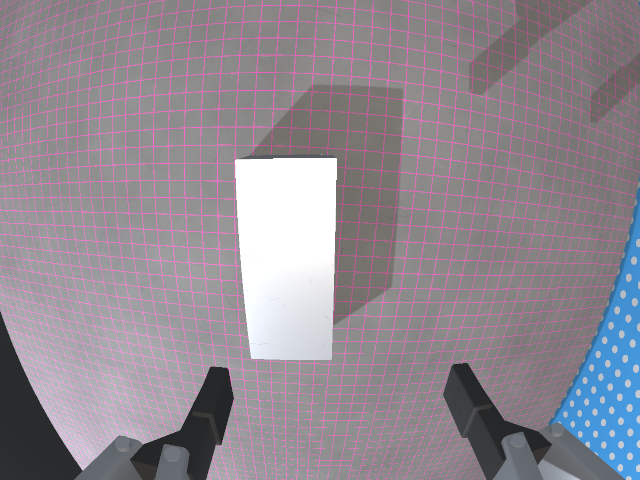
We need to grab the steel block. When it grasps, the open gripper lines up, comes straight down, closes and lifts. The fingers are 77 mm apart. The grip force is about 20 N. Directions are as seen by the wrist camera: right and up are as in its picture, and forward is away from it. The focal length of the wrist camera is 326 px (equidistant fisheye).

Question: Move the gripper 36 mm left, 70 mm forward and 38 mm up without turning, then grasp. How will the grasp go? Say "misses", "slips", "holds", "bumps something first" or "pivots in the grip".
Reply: holds

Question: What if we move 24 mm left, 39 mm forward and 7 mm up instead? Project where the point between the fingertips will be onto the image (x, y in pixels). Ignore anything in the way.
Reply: [284, 336]

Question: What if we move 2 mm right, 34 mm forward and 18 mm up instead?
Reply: [342, 315]
